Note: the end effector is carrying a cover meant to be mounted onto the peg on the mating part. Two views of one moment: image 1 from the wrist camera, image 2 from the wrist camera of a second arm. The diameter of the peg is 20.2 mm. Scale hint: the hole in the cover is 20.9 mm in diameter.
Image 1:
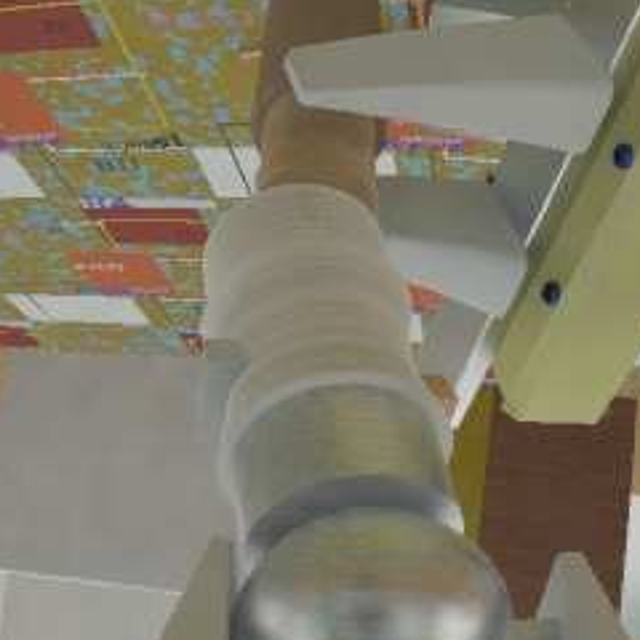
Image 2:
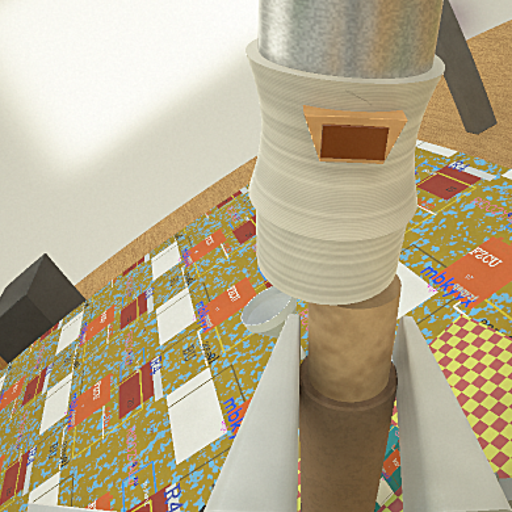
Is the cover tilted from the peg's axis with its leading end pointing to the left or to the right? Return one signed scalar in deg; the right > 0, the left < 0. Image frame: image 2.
-4

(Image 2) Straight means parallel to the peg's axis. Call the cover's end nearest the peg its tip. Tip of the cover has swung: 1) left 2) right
1

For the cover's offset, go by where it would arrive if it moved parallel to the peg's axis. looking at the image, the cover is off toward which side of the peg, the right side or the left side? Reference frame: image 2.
the left side

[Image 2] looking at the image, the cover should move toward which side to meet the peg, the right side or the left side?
the right side

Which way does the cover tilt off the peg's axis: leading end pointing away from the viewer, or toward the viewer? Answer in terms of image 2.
away

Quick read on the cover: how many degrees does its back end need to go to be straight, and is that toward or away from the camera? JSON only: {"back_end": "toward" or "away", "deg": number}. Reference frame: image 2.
{"back_end": "away", "deg": 9}

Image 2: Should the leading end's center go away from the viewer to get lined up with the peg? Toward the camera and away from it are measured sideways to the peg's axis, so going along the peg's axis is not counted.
no
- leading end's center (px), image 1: (294, 257)
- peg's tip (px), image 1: (315, 215)
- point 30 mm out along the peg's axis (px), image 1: (310, 337)
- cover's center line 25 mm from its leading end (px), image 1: (315, 359)
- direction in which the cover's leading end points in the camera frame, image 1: [-0.13, -0.82, 0.56]
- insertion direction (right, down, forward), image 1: [0.04, -0.84, 0.55]
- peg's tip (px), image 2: (354, 281)
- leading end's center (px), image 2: (327, 256)
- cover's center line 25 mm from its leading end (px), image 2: (337, 152)
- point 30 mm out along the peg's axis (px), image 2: (361, 147)
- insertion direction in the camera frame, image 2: [0.01, 0.75, 0.66]
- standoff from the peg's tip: 4.9 mm
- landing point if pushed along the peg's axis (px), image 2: (327, 275)
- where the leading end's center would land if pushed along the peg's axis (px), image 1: (295, 239)

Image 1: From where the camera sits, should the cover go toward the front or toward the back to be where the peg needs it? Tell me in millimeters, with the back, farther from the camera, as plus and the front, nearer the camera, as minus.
-5.4 mm
